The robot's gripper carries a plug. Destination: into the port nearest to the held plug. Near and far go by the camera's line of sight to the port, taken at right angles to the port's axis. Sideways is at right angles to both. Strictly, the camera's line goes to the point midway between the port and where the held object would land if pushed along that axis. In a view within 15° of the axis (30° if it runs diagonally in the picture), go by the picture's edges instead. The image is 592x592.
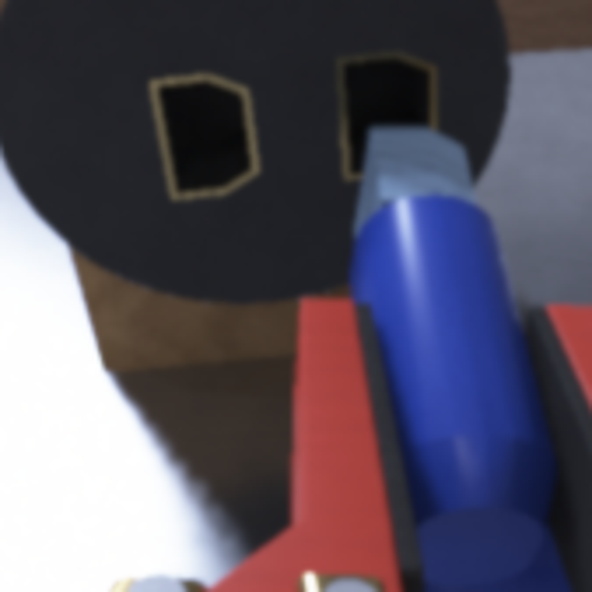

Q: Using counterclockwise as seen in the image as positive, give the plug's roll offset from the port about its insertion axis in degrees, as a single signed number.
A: -8
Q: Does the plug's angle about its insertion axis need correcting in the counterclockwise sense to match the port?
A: Yes.
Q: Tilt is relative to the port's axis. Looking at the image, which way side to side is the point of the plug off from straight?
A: Right
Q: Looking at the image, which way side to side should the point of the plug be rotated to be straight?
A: Left
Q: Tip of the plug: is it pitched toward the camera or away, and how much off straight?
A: Toward, 8°
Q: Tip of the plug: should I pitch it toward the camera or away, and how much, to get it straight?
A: Away, 8°
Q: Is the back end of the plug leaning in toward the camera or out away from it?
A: away
